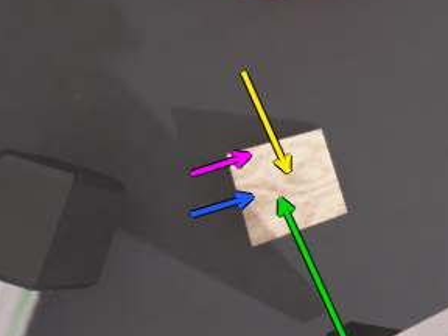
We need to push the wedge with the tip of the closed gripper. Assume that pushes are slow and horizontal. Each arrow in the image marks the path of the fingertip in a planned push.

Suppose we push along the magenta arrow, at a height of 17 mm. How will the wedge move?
It slides, and turns clockwise by about 25° (seen from above).
